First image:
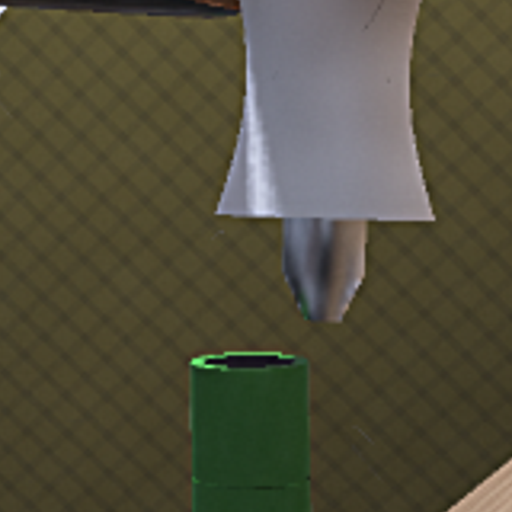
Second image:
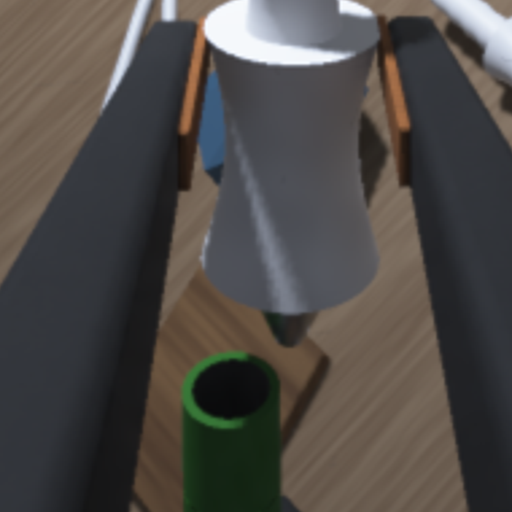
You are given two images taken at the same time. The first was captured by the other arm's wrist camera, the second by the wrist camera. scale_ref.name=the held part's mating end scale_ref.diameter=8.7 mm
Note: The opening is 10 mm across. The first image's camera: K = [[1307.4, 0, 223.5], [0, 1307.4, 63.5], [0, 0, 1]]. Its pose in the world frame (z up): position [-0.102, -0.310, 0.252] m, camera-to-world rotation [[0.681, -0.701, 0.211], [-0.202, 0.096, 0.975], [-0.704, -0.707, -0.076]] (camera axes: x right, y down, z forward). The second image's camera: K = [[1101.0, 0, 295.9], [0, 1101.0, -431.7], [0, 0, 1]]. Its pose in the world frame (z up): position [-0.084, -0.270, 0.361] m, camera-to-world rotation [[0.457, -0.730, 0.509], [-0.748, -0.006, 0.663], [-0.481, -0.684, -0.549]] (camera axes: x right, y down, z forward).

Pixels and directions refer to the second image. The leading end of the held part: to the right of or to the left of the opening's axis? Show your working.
Leading end at (289, 337), opening at (231, 388)
Gap along the axis ≈ 4.4 mm
Pushed straight in, it lands at (289, 370)
Its miss has a component of 59.0 px to the right
Scale that way ≈ 7.83 px/mm
Offset = 59.0 / 7.83 = 7.5 mm
Answer: right
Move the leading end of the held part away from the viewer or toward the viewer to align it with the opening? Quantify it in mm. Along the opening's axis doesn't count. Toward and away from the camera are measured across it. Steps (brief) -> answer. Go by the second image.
The second image: leading end at (289, 337), opening at (231, 388)
The first image: leading end at (322, 320), opening at (249, 361)
Let g be the gap along the axis, d the offset away from the second image's camera, and s the offset to the right in the second image
s ≈ 7.5 mm
In the second image it looks 4.9 mm out along the axis: 0.78 g + 0.62 d - 0.02 s = 4.9
In the first image it looks 4.1 mm out along the axis: 0.99 g + 0.11 d - 0.07 s = 4.1
Solving: g = 4.4 mm, d = 2.6 mm
Answer: toward, 2.6 mm
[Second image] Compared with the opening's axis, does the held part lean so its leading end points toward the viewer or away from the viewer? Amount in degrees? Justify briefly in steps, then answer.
If it were straight, the held part would be seen about 53° from end-on
It's seen about 56° from end-on
Its back end leans 56 - 53 = 3° away from the viewer, so its leading end points toward the viewer
Answer: toward, 3°
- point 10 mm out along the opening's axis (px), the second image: (230, 311)
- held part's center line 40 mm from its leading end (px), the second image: (293, 25)
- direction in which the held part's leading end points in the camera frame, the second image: [-0.01, 1.00, -0.01]
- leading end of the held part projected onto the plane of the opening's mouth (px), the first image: (323, 363)
